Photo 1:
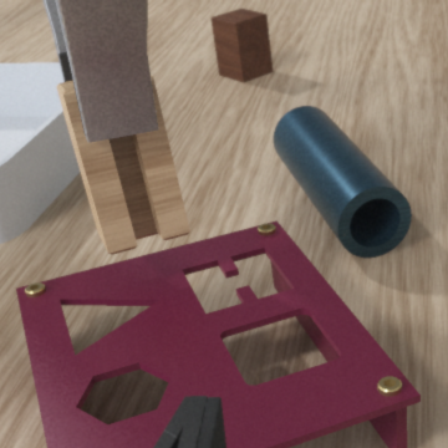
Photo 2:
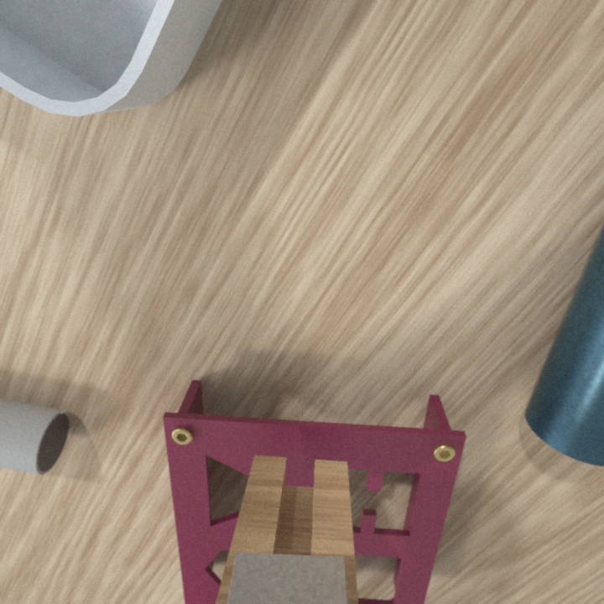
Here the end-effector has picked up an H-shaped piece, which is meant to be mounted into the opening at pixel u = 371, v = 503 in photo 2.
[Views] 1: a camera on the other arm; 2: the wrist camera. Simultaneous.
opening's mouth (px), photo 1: x=236, y=278
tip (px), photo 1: x=143, y=235
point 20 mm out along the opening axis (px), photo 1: x=227, y=220
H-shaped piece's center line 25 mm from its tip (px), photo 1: x=122, y=153
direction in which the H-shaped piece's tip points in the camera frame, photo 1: [0.15, 0.90, 0.40]
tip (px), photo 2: x=298, y=496
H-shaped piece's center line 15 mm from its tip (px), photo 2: x=295, y=538
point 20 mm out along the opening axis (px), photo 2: x=378, y=565
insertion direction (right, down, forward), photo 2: [0.05, -0.43, 0.90]
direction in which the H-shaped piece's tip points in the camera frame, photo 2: [0.05, -0.25, 0.97]
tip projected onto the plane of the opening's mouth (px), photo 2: x=301, y=458
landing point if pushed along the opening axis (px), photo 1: x=152, y=272
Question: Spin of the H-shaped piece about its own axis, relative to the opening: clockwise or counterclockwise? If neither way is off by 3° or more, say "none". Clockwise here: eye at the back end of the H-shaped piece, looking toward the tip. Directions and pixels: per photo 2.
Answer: none
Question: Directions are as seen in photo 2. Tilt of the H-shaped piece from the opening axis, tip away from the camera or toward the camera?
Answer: away
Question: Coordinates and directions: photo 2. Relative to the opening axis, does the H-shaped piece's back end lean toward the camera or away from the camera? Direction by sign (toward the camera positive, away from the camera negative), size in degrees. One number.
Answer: 11
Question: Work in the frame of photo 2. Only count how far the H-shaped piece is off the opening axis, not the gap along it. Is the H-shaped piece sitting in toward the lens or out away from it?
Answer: in
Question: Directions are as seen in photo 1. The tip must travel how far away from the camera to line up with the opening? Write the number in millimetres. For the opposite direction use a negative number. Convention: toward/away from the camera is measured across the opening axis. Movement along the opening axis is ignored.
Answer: -12
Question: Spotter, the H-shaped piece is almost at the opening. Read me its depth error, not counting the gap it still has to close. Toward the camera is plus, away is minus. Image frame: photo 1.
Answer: -12 mm
